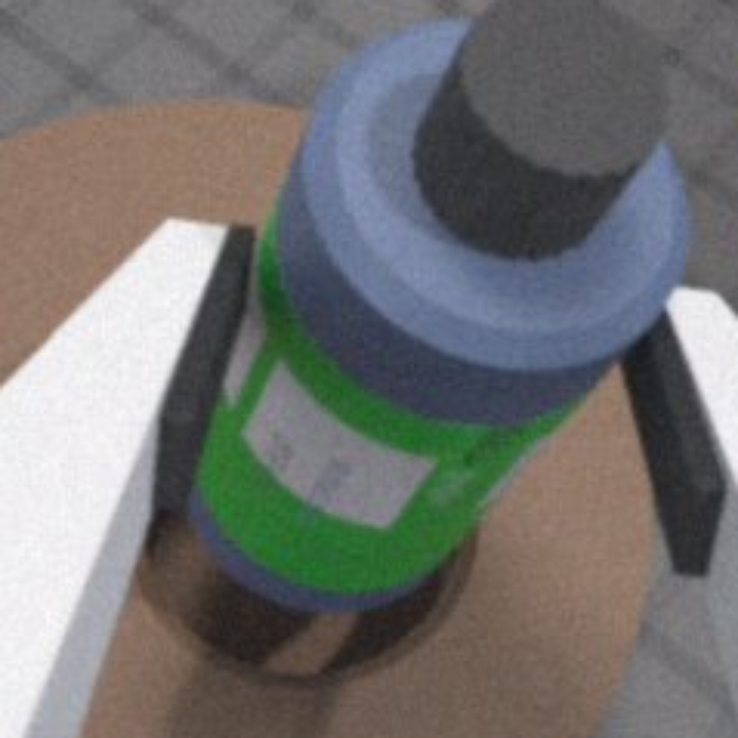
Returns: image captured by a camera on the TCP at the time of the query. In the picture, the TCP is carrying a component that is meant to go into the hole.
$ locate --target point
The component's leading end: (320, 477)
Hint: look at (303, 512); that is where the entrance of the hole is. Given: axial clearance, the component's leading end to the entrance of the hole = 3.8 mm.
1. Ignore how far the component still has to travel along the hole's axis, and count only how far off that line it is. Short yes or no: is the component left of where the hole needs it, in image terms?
No

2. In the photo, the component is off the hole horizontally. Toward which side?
The right side

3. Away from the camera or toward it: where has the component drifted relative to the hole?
Away from it

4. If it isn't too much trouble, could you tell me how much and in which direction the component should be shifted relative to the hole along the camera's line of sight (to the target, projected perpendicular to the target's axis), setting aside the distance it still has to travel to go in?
2.5 mm toward the camera

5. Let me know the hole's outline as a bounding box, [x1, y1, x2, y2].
[143, 369, 460, 668]

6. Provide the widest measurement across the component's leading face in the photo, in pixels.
251 px

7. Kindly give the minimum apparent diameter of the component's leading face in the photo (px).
228 px

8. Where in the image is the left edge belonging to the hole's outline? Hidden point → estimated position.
(144, 495)

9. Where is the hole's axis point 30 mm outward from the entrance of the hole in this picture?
(316, 390)

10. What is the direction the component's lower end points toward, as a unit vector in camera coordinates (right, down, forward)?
[-0.28, 0.46, 0.84]

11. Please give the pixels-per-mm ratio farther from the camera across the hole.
8.9

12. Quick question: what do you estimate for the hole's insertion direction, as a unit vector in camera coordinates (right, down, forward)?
[-0.11, 0.48, 0.87]

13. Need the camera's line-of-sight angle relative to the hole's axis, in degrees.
21°

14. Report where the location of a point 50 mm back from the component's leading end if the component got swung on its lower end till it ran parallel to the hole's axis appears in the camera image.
(349, 234)

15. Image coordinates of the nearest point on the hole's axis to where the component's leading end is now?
(305, 498)

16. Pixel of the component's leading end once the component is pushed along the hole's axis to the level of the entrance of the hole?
(318, 491)
